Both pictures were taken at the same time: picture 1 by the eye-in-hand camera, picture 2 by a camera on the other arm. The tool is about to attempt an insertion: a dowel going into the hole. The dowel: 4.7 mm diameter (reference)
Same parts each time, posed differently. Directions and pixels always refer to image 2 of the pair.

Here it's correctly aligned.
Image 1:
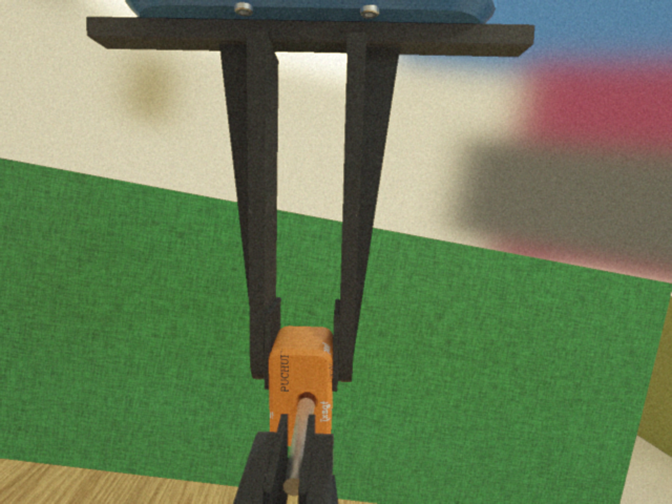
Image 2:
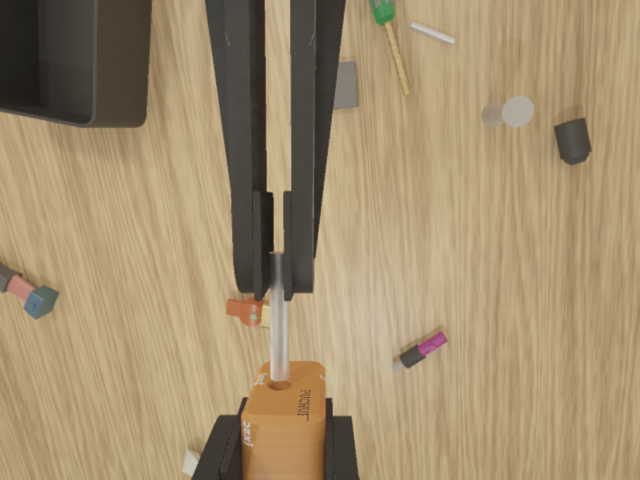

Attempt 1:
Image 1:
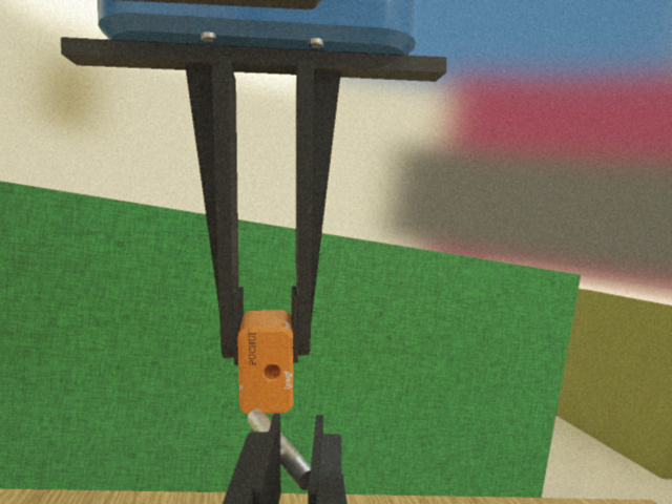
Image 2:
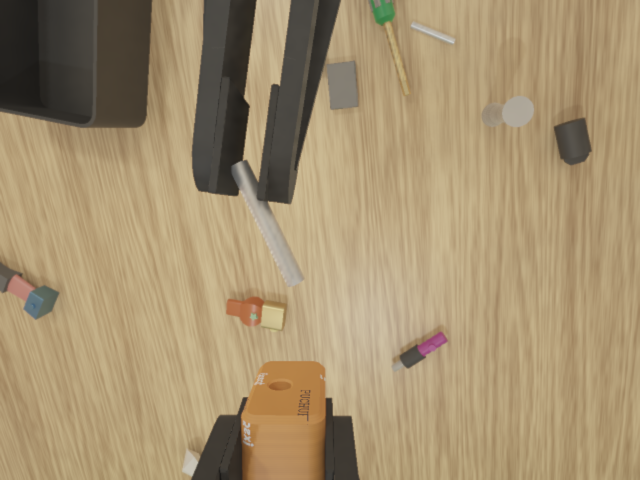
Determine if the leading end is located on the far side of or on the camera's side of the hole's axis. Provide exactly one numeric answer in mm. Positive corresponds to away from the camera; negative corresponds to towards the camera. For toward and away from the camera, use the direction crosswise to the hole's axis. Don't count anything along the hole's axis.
-0.5
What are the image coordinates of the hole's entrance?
(280, 384)
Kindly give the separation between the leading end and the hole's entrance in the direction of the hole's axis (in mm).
25.9 mm

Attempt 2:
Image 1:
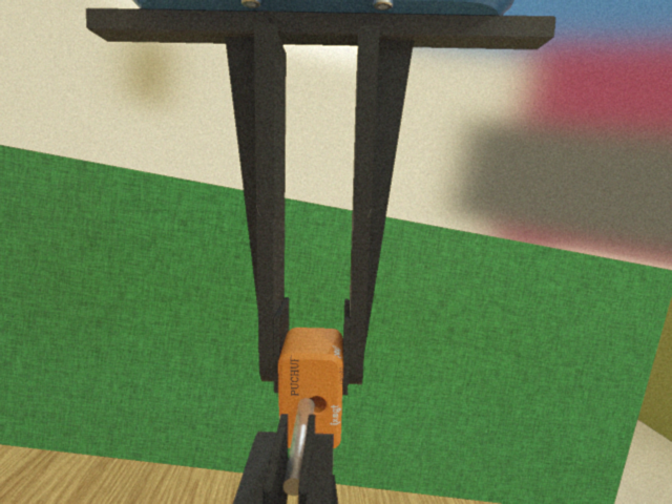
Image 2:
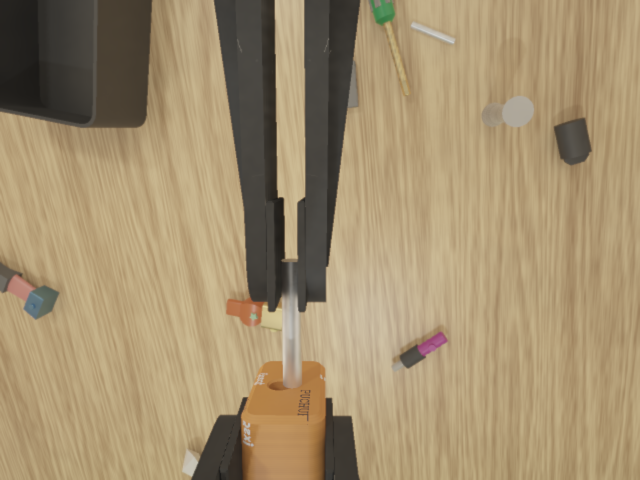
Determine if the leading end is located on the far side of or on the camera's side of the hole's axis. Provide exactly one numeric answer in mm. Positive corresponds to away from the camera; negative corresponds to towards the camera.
-0.4
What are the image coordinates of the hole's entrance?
(280, 384)
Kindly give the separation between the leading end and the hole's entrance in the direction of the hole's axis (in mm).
0.2 mm

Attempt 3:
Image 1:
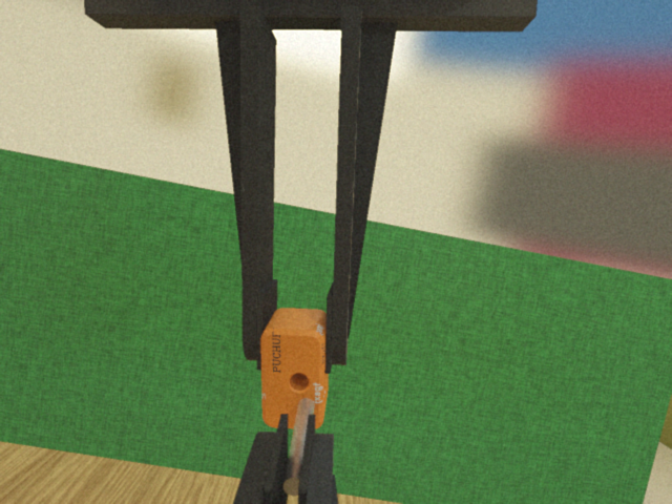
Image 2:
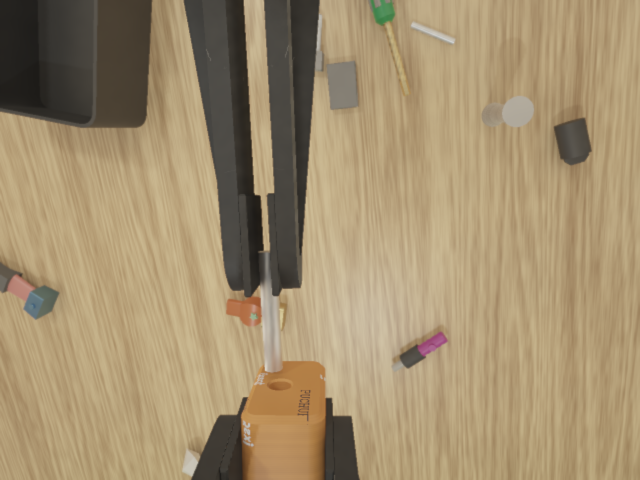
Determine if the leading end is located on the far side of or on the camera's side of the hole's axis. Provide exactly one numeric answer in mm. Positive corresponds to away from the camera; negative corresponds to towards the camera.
+6.6
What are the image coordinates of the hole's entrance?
(280, 384)
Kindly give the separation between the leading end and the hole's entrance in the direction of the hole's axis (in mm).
1.4 mm

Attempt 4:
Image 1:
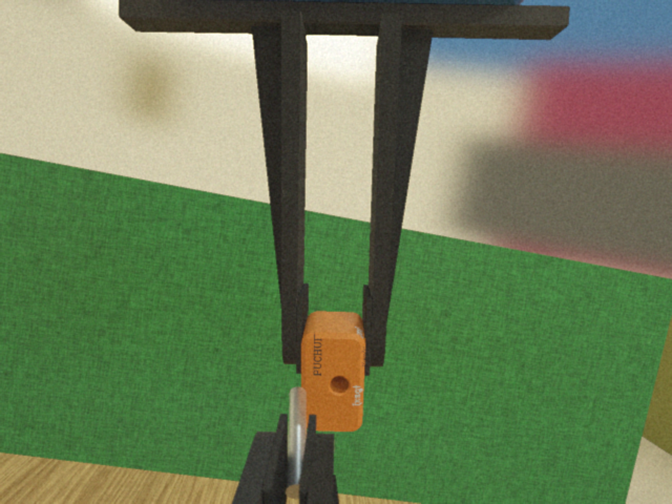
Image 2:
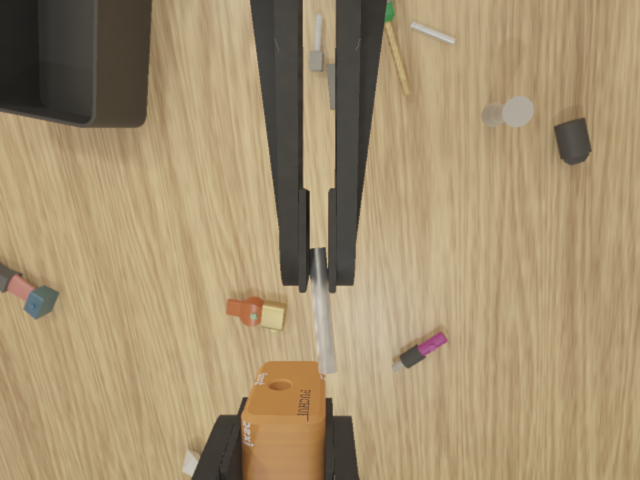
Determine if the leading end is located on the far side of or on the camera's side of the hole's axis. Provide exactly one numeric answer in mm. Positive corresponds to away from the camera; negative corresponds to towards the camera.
+0.5
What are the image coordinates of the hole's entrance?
(280, 384)
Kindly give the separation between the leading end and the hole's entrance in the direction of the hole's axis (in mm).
2.8 mm
